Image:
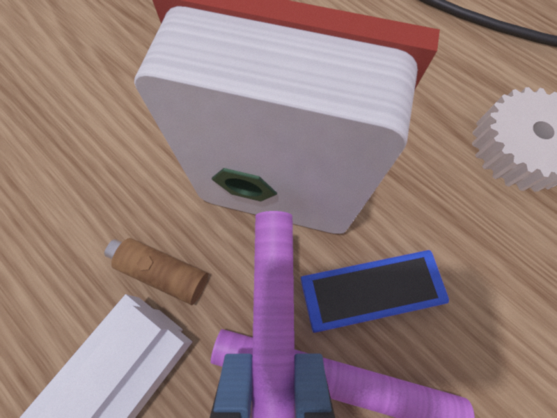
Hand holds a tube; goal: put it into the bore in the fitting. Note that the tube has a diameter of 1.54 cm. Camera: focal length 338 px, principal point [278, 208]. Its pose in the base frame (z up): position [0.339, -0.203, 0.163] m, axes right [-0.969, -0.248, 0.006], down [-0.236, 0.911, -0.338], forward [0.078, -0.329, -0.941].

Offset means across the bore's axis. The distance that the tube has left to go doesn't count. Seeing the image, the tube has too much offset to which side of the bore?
The right
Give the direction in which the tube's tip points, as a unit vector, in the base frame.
[0.25, -0.97, 0.05]
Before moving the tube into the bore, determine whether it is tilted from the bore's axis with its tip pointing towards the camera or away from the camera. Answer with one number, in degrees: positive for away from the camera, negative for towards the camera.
-1
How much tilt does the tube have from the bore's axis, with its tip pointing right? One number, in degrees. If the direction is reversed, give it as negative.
-15
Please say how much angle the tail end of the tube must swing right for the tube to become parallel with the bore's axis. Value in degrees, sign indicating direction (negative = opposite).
-15
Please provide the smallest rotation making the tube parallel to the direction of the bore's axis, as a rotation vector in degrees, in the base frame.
[3, 0, -14]
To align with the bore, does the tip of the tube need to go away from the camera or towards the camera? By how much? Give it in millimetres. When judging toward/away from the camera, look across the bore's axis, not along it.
5.9 mm away
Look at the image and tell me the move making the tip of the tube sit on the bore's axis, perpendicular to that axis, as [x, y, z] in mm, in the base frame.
[16.6, 0.0, -3.5]
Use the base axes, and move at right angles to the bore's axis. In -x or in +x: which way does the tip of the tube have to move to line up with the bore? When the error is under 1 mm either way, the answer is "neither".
+x
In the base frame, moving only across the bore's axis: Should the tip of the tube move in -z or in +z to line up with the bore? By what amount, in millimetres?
3.5 mm -z
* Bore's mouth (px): [243, 187]
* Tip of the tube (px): [274, 216]
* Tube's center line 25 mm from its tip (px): [273, 277]
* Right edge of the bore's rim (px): [262, 193]
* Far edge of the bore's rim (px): [242, 194]
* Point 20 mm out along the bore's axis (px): [230, 230]
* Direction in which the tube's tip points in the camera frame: [0.00, -0.96, 0.29]
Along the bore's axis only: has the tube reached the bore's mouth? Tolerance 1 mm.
No
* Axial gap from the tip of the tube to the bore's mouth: 10.6 mm
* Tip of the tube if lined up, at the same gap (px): [236, 209]
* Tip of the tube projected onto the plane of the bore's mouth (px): [280, 193]
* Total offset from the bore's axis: 16.9 mm
